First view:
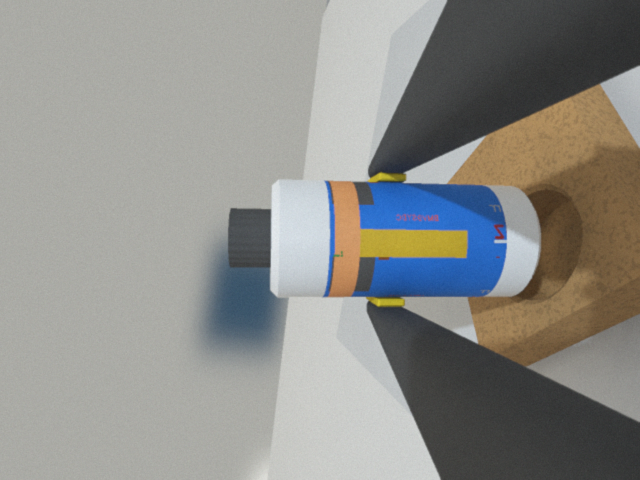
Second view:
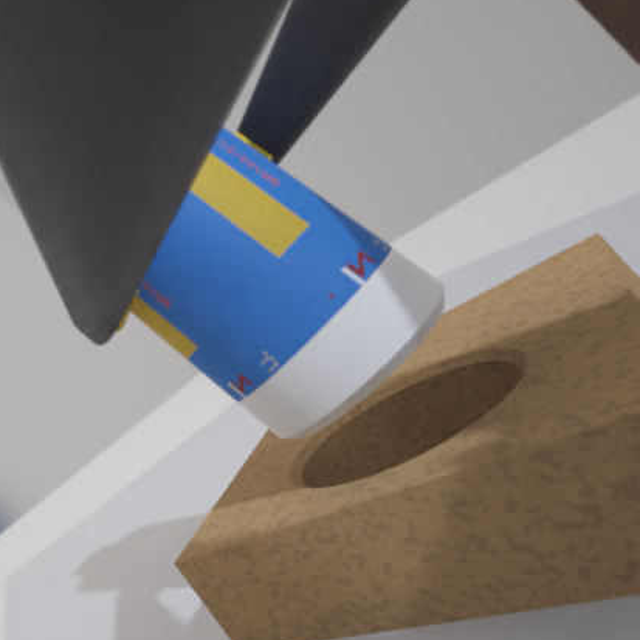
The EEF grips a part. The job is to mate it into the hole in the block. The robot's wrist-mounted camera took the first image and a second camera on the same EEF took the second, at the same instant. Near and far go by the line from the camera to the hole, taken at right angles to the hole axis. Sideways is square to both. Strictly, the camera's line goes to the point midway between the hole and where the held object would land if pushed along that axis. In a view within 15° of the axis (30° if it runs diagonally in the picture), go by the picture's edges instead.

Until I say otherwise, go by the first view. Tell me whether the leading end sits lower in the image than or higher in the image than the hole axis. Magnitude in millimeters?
0.4 mm lower
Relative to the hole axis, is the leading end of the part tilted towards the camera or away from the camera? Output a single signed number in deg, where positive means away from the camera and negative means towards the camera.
-8
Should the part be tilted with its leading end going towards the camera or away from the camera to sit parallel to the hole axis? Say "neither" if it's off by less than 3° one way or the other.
away
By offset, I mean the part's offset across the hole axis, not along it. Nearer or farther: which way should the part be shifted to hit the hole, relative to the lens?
Farther
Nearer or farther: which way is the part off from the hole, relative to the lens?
Nearer
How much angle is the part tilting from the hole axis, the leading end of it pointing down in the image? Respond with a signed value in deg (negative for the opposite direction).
-10
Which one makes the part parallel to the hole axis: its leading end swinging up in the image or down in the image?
down
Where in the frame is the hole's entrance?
(530, 243)
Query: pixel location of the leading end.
(510, 241)
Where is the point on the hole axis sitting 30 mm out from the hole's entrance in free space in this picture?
(452, 228)
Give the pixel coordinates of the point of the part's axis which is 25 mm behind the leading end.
(436, 240)
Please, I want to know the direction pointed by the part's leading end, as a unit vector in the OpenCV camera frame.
[0.99, 0.01, 0.12]
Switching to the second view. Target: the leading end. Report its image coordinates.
(363, 371)
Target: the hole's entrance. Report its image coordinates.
(393, 418)
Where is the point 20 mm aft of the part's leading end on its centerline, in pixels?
(268, 297)
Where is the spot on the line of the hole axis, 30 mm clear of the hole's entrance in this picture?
(282, 284)
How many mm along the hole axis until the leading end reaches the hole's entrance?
10.0 mm
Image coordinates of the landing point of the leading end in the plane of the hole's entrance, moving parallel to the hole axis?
(402, 418)
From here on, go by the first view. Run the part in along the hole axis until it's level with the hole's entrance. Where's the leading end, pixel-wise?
(536, 246)
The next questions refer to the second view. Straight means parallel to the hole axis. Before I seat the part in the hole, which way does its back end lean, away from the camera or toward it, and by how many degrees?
Away from the camera, by 2 degrees.
